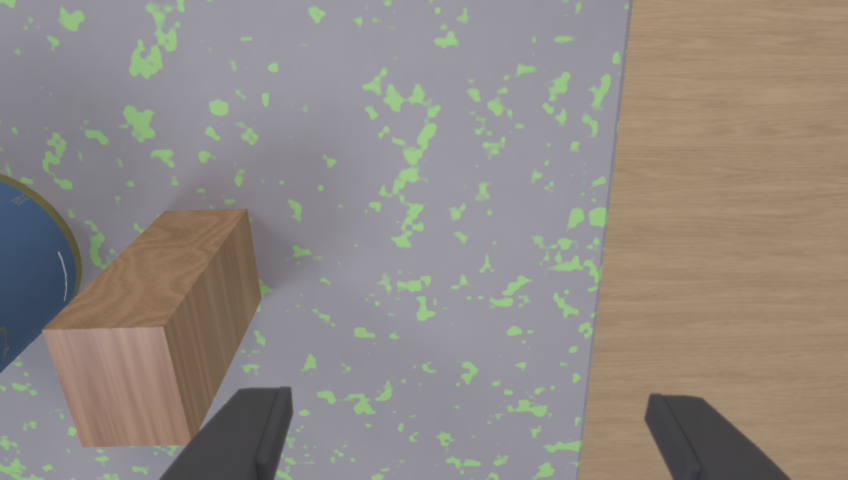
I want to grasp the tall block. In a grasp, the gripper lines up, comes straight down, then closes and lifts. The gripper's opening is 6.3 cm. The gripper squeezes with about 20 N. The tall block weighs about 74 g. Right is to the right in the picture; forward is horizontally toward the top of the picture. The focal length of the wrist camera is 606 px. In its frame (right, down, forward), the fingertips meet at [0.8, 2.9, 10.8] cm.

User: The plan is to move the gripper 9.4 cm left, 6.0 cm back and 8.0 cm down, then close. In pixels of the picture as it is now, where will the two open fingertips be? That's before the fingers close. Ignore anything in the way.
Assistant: [77, 386] and [263, 390]

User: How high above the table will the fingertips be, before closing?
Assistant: 6.2 cm

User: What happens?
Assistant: It's held firmly, and lifts cleanly.
